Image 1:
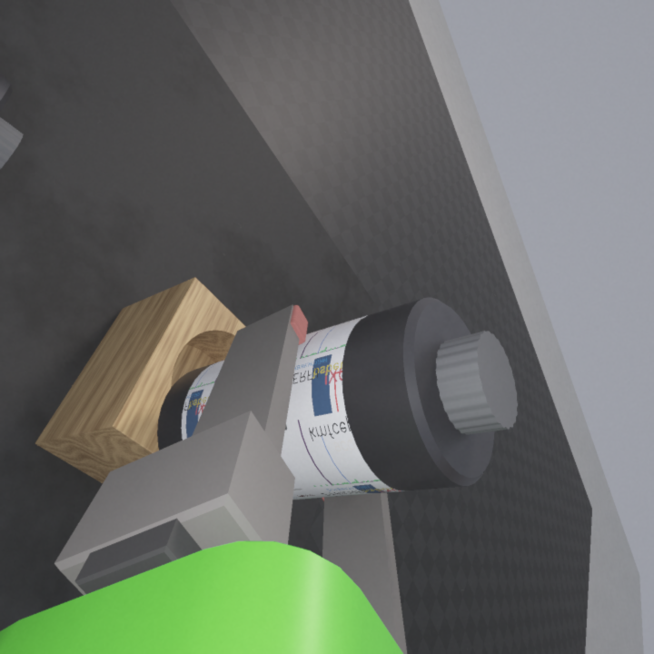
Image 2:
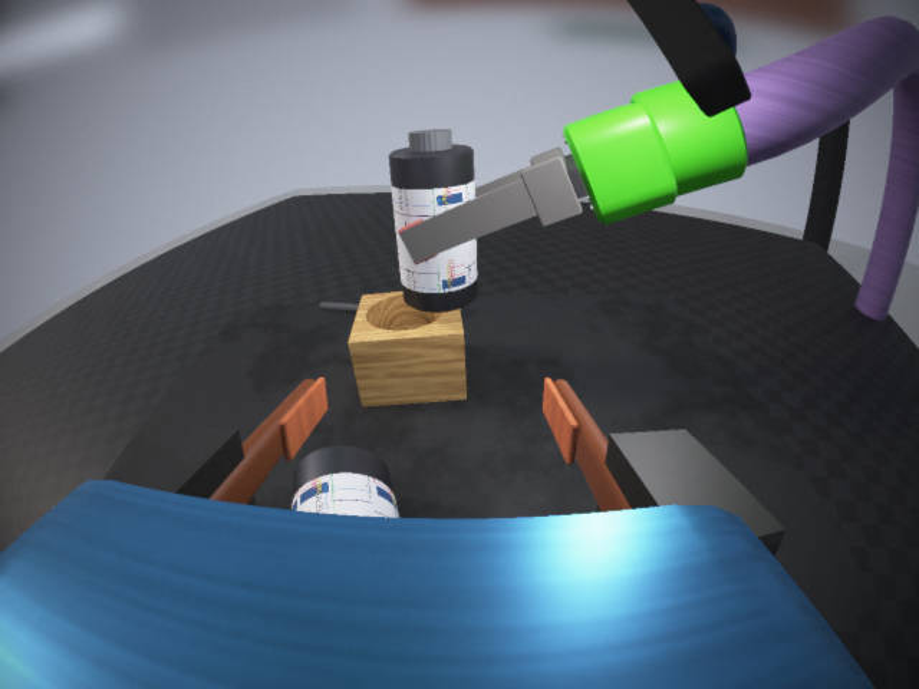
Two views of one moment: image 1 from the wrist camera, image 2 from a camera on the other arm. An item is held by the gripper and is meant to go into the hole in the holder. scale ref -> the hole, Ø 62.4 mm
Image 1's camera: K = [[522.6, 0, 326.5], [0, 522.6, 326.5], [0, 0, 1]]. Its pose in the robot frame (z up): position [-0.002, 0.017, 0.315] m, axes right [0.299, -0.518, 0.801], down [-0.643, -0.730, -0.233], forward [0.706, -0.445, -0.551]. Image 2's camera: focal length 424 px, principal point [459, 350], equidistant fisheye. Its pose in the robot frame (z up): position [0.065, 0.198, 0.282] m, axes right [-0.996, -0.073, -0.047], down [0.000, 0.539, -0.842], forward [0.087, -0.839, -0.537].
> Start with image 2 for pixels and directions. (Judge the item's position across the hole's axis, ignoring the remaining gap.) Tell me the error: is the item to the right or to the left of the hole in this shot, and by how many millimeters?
To the right, 27.7 millimeters

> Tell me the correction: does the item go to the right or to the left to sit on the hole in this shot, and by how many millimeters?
To the left, 27.7 millimeters

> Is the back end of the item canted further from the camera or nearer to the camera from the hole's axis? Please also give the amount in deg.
nearer, 2°

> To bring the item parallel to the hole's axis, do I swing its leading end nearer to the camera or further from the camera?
nearer

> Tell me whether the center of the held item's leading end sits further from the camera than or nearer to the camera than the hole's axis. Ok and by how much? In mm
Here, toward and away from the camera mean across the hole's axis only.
nearer, 9.8 mm

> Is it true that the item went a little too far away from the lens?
No
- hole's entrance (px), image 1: [225, 395]
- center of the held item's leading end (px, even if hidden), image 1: [212, 434]
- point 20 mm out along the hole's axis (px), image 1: [257, 387]
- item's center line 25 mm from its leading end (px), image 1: [255, 426]
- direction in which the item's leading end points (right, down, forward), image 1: [-0.78, 0.25, 0.57]
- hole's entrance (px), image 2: [405, 310]
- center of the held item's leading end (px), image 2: [440, 296]
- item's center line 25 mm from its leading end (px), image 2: [438, 265]
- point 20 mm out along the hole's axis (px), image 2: [402, 287]
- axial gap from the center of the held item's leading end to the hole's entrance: 14.0 mm
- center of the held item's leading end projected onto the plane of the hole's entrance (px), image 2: [441, 312]
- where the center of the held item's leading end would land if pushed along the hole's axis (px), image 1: [190, 438]

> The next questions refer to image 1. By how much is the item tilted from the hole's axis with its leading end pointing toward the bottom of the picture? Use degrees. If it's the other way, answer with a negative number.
1

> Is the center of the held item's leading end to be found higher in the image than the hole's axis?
no

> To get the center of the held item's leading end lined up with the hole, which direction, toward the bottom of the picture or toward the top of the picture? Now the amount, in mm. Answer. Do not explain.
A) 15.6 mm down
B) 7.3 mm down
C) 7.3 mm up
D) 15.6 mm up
D
